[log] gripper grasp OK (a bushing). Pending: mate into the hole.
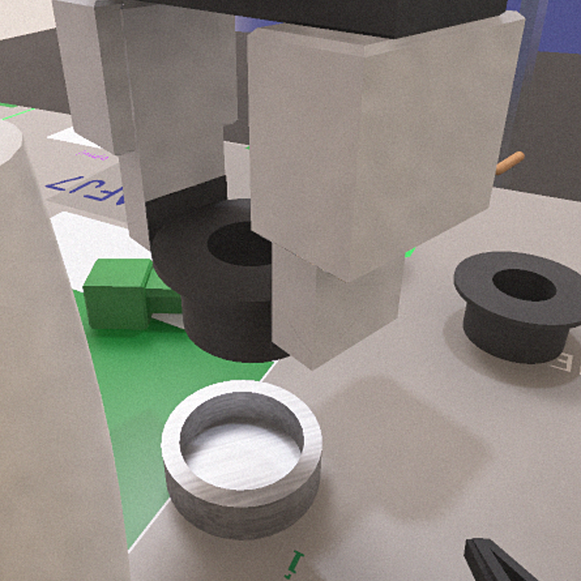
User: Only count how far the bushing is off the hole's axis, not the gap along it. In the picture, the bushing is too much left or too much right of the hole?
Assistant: Too much right
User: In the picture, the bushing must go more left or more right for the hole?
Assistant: More left
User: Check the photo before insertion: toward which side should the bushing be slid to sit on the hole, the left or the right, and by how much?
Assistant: The left, 3 mm
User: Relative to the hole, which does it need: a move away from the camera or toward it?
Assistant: toward
